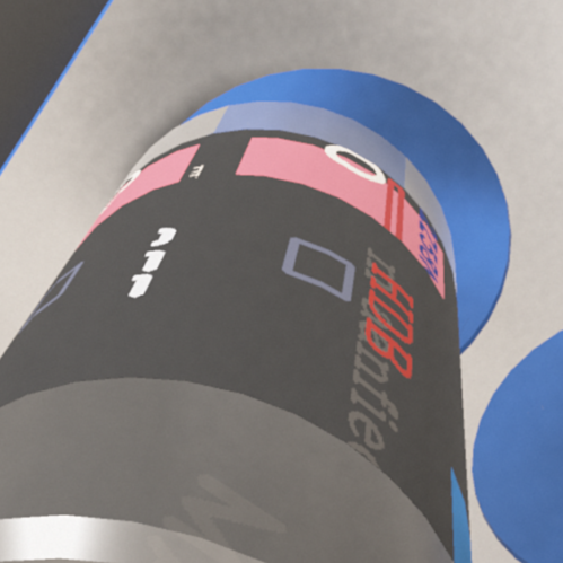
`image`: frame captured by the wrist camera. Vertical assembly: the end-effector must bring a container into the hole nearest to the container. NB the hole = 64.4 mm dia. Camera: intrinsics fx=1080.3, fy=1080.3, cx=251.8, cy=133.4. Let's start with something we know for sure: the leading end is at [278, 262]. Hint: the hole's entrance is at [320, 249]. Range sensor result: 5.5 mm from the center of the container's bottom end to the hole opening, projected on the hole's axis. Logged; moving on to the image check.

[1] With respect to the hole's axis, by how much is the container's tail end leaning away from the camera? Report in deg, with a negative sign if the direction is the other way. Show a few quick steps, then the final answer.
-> Leading end at [278, 262]
50 mm back along its center line: [226, 443]
If it were straight, that would be at [273, 448]
The difference has a component of 2.8 px nearer to the camera
At about 6.9 px/mm, that's 2.8 / 6.9 = 0.4 mm
Its tail end leans asin(0.4 / 50) = 0° that way
Final answer: 0
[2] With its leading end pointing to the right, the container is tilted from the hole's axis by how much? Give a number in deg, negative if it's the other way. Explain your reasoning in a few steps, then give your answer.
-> Leading end at [278, 262]
50 mm back along its center line: [226, 443]
If it were straight, that would be at [273, 448]
The difference has a component of 46.7 px to the left
At about 8.19 px/mm, that's 46.7 / 8.19 = 5.7 mm
Its tail end leans asin(5.7 / 50) = 7° that way, so its leading end points to the right
Final answer: 7
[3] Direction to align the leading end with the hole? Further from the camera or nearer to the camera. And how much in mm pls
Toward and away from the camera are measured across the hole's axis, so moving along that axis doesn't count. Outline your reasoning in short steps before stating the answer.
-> Leading end at [278, 262], hole at [320, 249]
Gap along the axis ≈ 5.5 mm
Pushed straight in, it lands at [279, 247]
Its miss has a component of 2.8 px nearer to the camera
Scale that way ≈ 5.32 px/mm
Offset = 2.8 / 5.32 = 0.5 mm
Final answer: 0.5 mm further
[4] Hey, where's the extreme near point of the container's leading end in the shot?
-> [276, 109]
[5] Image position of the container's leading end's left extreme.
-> [123, 255]
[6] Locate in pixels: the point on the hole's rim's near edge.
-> [319, 68]
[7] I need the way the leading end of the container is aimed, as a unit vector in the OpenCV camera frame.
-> [0.15, -0.33, 0.93]
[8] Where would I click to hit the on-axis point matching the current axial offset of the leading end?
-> [321, 264]
